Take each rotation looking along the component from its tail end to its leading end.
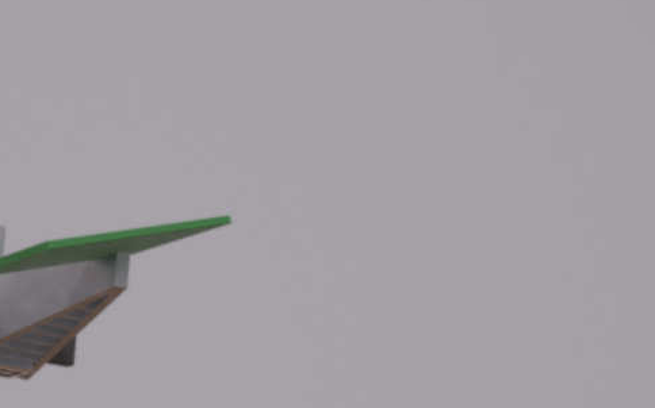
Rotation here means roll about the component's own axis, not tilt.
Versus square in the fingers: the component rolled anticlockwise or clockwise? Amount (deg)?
Clockwise, 18 degrees
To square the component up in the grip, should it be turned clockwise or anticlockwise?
Anticlockwise
